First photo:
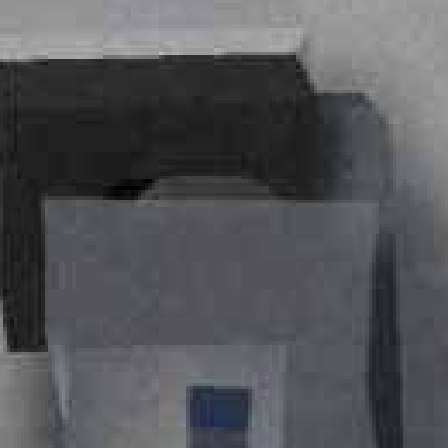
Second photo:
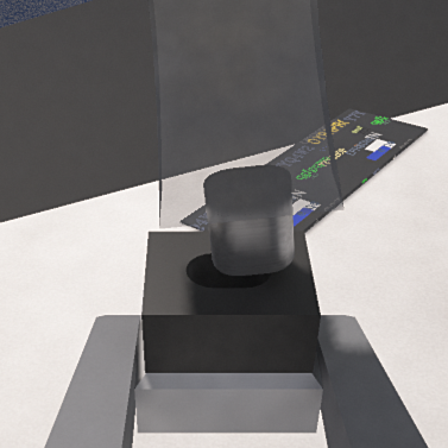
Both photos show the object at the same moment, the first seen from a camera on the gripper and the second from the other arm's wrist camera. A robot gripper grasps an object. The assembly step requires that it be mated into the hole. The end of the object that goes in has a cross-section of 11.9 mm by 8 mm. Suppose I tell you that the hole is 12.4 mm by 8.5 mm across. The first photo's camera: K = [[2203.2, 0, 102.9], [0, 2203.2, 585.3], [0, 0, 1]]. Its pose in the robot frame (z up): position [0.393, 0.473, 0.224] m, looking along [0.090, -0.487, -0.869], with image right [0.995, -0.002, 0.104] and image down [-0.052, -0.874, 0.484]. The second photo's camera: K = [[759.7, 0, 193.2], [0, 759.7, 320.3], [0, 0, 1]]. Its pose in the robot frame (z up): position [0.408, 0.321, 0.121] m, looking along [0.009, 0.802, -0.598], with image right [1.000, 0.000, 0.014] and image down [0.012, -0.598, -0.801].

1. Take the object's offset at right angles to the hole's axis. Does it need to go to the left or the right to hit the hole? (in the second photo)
left
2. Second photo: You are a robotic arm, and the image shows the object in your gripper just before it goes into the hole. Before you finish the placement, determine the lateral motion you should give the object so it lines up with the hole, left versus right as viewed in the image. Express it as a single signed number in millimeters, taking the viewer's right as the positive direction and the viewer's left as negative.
-4 mm
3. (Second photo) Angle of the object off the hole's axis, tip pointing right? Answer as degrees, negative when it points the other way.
7
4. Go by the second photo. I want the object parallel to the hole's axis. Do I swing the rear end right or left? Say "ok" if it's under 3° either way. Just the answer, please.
Right
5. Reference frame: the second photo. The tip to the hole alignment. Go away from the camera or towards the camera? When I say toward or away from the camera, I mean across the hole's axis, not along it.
Towards
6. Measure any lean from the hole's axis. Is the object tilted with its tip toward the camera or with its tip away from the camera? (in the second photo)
It's tilted 2° with its tip toward the camera.
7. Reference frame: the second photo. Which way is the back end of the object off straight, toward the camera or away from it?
Away from the camera, by 2°.
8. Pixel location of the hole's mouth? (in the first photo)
[159, 229]
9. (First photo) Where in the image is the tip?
[207, 222]
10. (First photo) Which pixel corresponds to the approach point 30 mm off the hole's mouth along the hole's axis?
[209, 410]
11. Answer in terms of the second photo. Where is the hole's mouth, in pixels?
[228, 270]
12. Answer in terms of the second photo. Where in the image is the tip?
[253, 259]
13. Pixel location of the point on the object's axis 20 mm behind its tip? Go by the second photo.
[242, 130]
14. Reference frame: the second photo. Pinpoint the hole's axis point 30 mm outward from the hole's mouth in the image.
[236, 67]
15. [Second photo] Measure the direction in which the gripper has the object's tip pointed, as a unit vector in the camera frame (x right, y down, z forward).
[0.12, 0.79, 0.61]
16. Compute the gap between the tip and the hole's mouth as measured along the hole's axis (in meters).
0.001
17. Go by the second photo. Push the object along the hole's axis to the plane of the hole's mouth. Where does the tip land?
[253, 266]
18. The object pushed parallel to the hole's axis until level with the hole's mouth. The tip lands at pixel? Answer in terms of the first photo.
[205, 216]
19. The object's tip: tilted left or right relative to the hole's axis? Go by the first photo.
Right
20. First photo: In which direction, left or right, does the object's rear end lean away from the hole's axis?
Left
